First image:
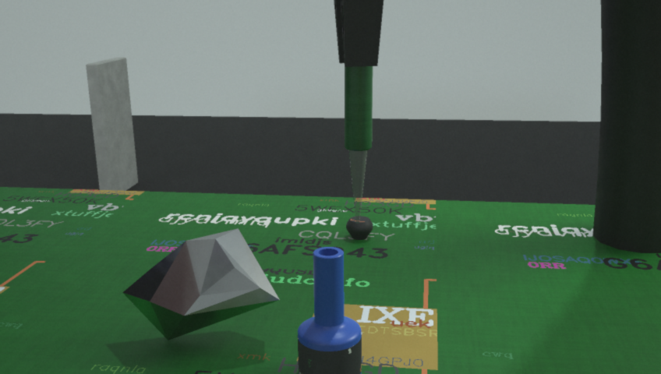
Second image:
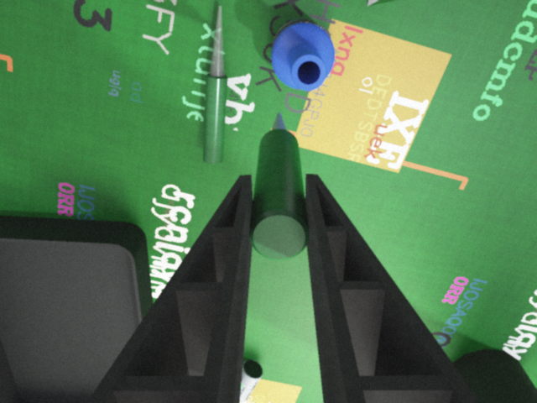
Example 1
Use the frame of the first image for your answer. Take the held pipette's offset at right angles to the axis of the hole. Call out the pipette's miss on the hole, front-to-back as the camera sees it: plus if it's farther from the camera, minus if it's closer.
-12.1 mm
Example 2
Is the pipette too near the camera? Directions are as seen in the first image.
Yes
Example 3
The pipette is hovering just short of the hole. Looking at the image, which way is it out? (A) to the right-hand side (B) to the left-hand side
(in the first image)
A
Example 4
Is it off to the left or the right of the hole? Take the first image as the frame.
right
